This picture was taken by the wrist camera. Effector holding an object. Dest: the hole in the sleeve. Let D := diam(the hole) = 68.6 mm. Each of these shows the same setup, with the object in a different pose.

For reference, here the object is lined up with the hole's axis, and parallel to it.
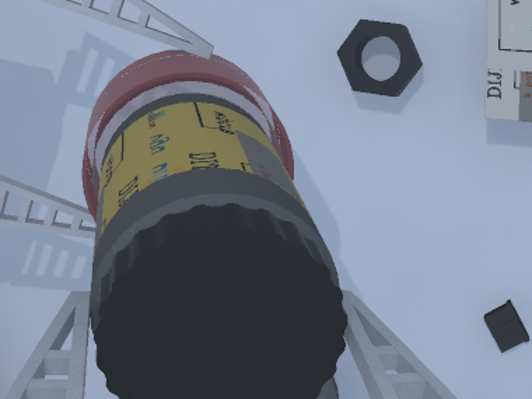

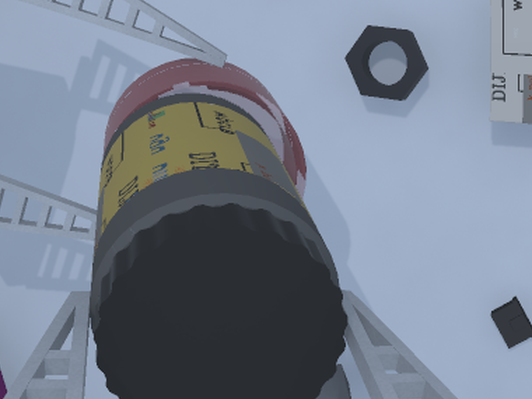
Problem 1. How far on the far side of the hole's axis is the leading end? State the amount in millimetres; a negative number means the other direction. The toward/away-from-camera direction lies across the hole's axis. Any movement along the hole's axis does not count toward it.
-6
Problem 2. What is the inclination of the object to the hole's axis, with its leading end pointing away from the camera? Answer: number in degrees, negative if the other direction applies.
0
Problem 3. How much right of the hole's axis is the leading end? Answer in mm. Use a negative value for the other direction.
-5
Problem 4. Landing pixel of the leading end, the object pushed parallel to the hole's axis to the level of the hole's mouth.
(187, 169)

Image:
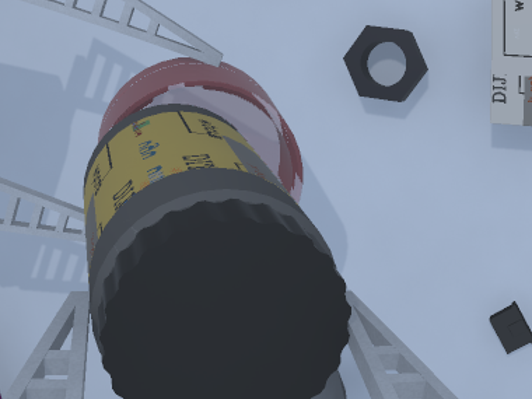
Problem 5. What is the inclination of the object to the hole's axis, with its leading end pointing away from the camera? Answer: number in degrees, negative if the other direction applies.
2
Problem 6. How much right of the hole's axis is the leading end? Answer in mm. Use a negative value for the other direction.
-10
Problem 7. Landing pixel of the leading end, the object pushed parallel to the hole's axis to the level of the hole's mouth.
(171, 185)

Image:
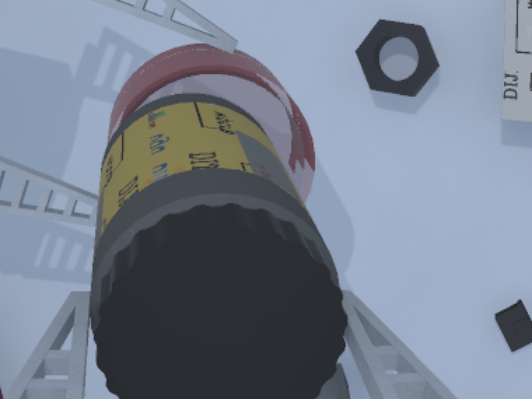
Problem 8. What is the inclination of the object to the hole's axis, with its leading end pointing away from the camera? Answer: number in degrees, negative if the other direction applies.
0
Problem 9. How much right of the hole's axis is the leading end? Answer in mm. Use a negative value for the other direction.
-8
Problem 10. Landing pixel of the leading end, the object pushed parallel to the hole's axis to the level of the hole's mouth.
(188, 173)

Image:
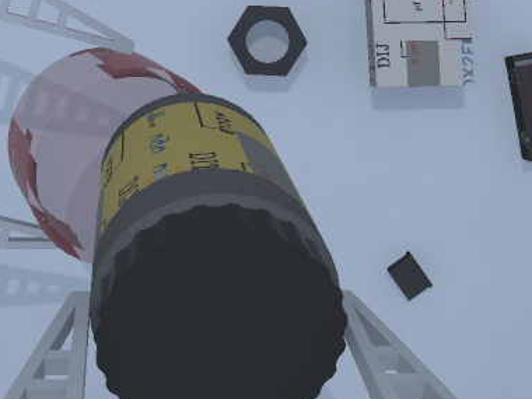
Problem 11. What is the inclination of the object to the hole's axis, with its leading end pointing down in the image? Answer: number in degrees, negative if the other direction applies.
0
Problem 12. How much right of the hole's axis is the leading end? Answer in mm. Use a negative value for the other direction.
18
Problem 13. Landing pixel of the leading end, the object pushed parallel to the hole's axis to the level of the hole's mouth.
(179, 168)

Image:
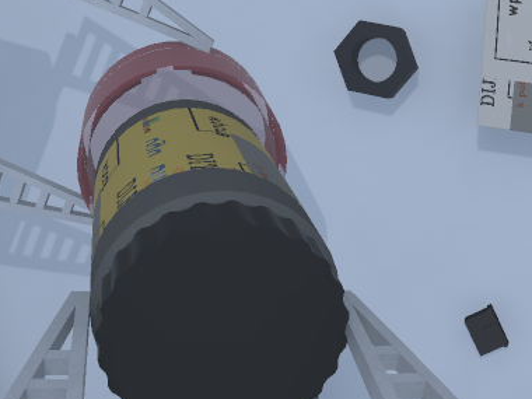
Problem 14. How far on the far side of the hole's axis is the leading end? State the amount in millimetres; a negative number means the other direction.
4
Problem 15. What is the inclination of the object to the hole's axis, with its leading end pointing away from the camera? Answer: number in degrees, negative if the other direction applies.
3
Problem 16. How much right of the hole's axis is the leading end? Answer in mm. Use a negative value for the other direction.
-1
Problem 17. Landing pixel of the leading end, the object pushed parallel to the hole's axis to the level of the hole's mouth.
(182, 178)

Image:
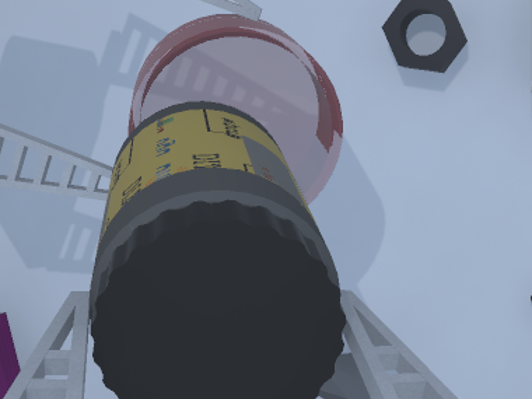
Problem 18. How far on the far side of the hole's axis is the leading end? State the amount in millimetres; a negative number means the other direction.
15
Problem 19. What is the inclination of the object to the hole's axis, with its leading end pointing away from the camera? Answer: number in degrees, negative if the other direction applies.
0
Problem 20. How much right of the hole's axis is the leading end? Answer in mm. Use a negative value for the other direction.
-17
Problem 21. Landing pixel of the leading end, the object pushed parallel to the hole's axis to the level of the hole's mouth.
(199, 184)

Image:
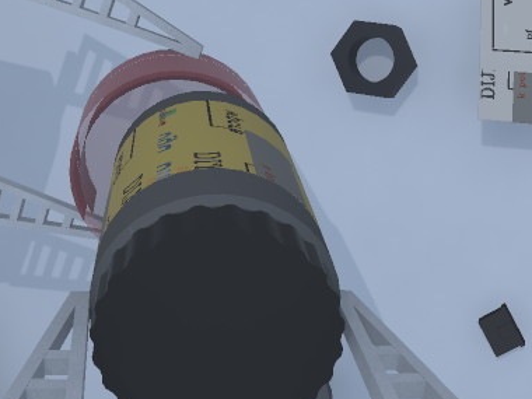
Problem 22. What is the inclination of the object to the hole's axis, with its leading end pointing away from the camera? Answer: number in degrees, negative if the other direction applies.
-1
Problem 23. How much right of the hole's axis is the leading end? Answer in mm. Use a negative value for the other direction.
9
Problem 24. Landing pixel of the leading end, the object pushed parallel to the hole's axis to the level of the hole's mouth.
(202, 173)
